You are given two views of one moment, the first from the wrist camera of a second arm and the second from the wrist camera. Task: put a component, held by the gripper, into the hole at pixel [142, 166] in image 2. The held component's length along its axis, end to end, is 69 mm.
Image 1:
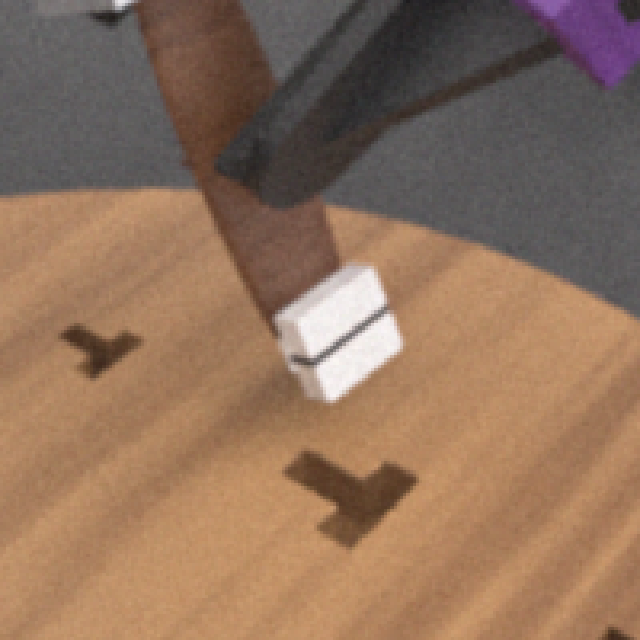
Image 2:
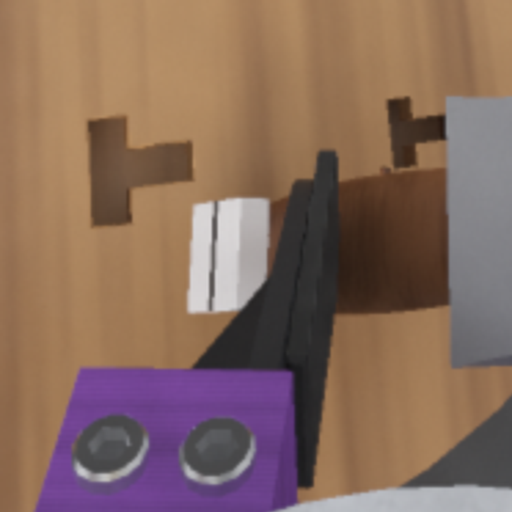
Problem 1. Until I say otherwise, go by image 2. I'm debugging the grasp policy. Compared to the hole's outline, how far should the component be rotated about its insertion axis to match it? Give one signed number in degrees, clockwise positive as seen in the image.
-8°

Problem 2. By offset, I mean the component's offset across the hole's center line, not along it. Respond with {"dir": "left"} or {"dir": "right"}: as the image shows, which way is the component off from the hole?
{"dir": "right"}

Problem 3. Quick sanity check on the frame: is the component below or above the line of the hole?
Below

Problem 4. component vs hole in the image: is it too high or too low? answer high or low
low

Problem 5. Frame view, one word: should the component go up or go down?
up

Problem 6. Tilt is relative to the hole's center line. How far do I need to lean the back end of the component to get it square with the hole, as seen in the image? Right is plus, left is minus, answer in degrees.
-26°

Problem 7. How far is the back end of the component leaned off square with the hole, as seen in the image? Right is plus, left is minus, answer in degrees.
26°

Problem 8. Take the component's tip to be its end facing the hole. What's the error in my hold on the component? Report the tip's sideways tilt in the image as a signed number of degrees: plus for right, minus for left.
-26°

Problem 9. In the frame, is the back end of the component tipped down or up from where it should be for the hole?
up

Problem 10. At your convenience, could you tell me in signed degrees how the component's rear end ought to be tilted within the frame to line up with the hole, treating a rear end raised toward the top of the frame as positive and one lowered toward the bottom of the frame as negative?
-4°
